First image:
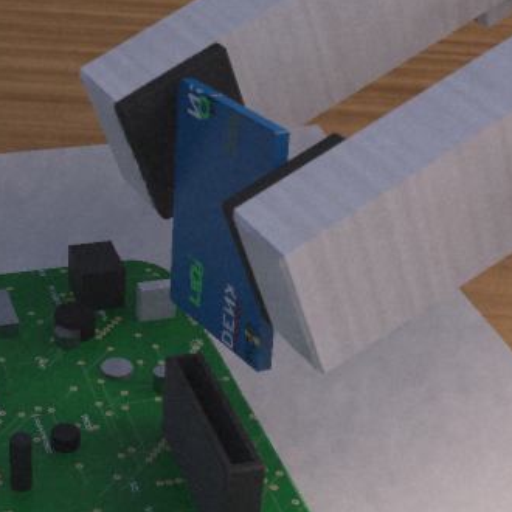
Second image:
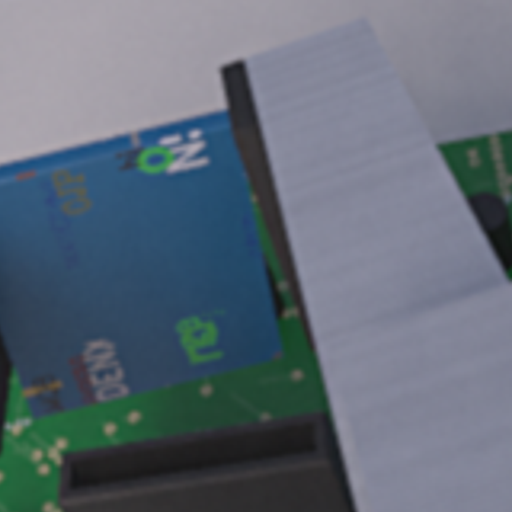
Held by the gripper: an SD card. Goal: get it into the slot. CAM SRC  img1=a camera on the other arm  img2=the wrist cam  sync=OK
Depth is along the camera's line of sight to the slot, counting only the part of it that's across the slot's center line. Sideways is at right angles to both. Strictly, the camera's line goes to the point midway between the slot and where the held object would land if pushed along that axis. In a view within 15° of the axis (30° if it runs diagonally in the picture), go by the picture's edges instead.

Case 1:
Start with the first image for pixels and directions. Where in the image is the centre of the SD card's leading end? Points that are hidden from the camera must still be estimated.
[217, 333]
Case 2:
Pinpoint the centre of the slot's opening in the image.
[213, 407]
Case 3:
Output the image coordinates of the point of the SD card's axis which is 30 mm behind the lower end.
[230, 119]
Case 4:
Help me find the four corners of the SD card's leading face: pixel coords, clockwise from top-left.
[169, 300], [182, 298], [270, 370], [256, 373]
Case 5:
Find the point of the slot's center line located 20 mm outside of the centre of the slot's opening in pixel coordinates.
[224, 286]
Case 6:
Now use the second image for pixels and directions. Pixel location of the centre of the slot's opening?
[190, 456]
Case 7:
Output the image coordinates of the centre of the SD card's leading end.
[157, 379]
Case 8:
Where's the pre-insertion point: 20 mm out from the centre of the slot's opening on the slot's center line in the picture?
[127, 331]
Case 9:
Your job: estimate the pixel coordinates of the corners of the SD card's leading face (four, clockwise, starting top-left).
[31, 401], [278, 339], [283, 358], [34, 420]
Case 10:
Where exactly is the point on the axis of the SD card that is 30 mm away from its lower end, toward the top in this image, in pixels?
[95, 166]
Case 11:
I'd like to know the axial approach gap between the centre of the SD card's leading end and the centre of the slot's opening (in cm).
1.22 cm
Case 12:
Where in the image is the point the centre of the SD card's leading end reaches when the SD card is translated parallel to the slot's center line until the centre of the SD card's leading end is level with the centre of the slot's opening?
[194, 454]
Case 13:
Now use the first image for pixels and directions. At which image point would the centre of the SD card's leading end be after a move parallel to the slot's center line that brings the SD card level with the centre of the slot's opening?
[211, 406]
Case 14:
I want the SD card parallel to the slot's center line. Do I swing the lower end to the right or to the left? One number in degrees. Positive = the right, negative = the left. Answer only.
-1
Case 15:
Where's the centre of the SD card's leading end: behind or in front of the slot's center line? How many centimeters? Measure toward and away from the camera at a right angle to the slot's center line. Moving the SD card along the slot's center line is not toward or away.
Behind, 0.03 cm
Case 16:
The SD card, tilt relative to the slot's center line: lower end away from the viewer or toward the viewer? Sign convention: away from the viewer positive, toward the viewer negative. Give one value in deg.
-8
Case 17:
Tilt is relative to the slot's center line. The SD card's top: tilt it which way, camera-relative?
Toward the camera.
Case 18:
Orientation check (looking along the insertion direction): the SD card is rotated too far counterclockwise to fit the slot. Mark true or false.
True
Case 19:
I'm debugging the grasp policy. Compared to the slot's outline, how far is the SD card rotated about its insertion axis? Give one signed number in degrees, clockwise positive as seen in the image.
-11°
